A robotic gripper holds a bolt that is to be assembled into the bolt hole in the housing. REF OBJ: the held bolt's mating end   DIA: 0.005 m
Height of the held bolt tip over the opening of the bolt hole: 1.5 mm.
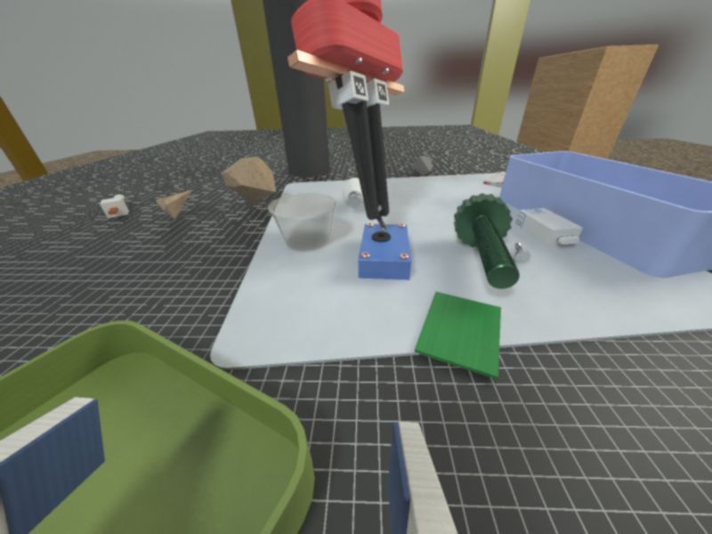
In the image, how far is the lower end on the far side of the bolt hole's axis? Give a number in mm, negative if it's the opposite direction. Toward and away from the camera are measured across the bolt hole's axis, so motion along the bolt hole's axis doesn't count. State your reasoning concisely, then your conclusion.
Lower end at [385, 229], bolt hole at [381, 235]
Gap along the axis ≈ 1.5 mm
Pushed straight in, it lands at [385, 231]
Its miss has a component of 4.4 px further from the camera
Scale that way ≈ 0.49 px/mm
Offset = 4.4 / 0.49 = 9.0 mm
Answer: 9.0
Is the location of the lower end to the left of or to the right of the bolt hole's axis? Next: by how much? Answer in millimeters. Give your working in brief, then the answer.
Lower end at [385, 229], bolt hole at [381, 235]
Gap along the axis ≈ 1.5 mm
Pushed straight in, it lands at [385, 231]
Its miss has a component of 3.8 px to the right
Scale that way ≈ 1.12 px/mm
Offset = 3.8 / 1.12 = 3.4 mm
Answer: 3.4 mm right
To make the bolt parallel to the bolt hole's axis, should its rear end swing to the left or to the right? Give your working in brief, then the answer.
Lower end at [385, 229]
10 mm back along its center line: [380, 220]
If it were straight, that would be at [385, 219]
The difference has a component of 5.1 px to the left
At about 1.13 px/mm, that's 5.1 / 1.13 = 4.5 mm
Its rear end leans asin(4.5 / 10) = 27° that way, so its lower end points to the right
Answer: right
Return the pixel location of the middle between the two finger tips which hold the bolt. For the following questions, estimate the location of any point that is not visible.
[378, 217]
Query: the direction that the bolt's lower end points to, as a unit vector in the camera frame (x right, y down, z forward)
[0.48, 0.75, 0.46]
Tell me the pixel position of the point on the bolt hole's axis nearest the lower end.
[381, 234]
